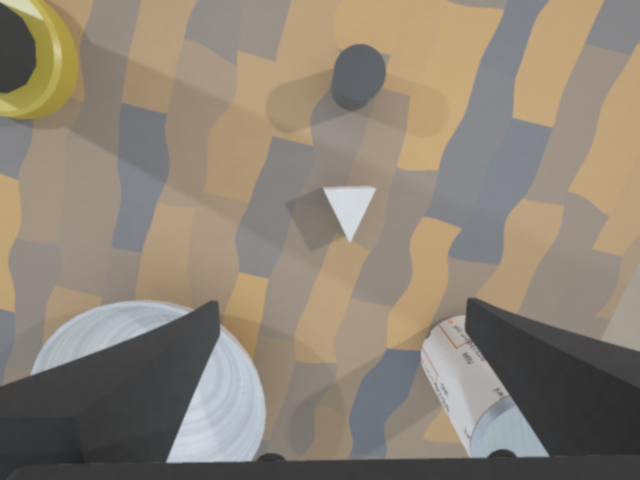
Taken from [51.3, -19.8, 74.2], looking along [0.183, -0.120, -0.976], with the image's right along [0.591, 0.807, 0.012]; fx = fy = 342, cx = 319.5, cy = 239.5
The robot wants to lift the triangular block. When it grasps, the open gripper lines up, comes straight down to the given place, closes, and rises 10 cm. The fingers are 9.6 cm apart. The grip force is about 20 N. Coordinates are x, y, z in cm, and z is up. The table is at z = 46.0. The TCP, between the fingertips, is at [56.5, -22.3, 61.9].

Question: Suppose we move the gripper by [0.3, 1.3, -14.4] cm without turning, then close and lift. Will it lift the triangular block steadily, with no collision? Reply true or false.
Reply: true

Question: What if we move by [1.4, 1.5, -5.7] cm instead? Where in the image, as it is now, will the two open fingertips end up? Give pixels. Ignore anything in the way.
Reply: [285, 276] and [457, 274]

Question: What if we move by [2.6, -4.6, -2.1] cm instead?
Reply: [193, 391] and [393, 388]
